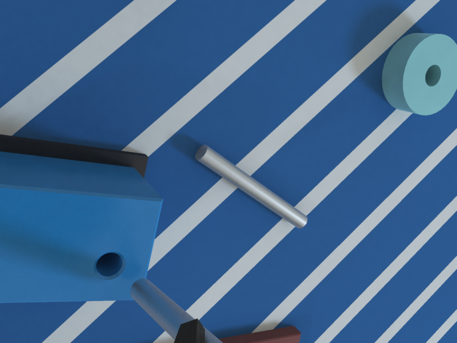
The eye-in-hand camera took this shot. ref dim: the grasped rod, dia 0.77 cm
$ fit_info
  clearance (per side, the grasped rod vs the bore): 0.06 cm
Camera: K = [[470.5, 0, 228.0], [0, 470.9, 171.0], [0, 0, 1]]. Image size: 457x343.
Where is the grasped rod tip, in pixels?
[141, 289]
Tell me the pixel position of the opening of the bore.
[109, 265]
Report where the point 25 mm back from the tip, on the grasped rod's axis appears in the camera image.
[173, 318]
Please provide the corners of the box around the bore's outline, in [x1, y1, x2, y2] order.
[96, 253, 123, 277]
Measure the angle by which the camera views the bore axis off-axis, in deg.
30 degrees
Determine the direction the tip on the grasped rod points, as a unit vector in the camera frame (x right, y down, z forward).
[-0.53, -0.13, 0.84]
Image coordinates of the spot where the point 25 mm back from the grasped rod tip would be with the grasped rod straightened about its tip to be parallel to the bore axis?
[164, 332]
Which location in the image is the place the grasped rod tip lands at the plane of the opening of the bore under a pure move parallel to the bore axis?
[135, 279]
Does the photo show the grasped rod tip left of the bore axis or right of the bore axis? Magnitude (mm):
Right, 5.4 mm
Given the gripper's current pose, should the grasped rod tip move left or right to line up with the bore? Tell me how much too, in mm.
Left, 5.4 mm
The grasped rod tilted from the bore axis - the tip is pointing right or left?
Left
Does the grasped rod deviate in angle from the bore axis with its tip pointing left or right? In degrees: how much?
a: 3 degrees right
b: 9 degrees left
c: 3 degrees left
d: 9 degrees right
b
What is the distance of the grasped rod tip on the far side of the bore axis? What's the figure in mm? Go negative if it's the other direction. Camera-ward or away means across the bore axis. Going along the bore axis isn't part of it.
10.0
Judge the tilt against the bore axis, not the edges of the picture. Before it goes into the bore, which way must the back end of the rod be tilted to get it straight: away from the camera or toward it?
The back end must be tilted 6° away from the camera.
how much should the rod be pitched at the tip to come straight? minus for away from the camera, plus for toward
+6°
